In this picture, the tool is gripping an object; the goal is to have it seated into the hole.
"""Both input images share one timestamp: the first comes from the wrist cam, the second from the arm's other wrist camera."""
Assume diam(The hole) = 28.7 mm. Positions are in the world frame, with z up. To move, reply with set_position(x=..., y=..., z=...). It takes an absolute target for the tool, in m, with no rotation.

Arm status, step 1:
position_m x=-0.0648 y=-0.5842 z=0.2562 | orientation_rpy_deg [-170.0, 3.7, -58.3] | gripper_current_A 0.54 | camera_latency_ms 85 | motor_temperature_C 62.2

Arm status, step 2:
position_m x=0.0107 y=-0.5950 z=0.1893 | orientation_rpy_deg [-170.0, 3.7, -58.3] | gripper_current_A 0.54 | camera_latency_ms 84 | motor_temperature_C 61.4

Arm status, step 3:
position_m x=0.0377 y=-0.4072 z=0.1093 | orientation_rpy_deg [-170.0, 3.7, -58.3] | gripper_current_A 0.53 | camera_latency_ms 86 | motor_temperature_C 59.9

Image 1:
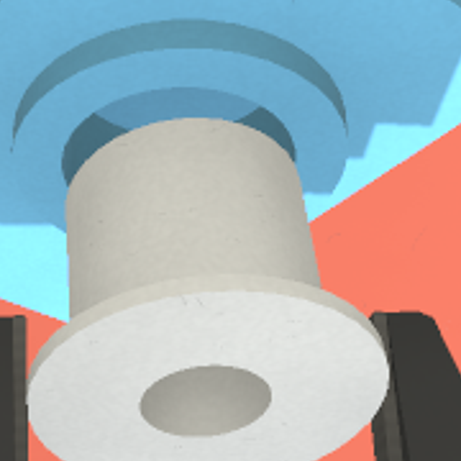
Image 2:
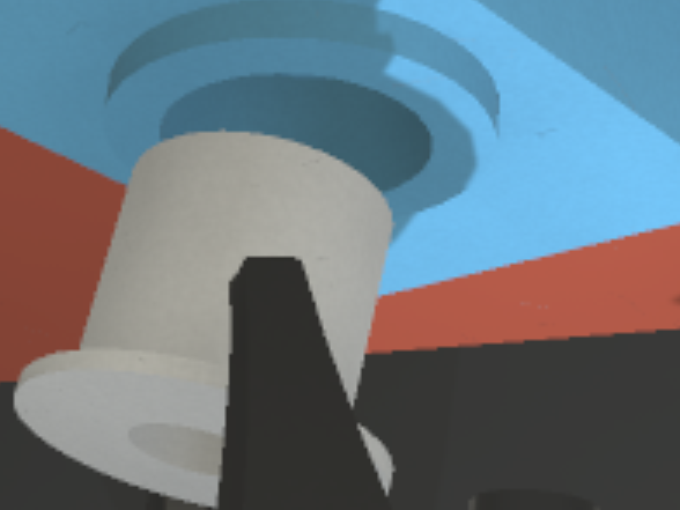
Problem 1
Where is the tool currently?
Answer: x=0.0377 y=-0.4072 z=0.1093
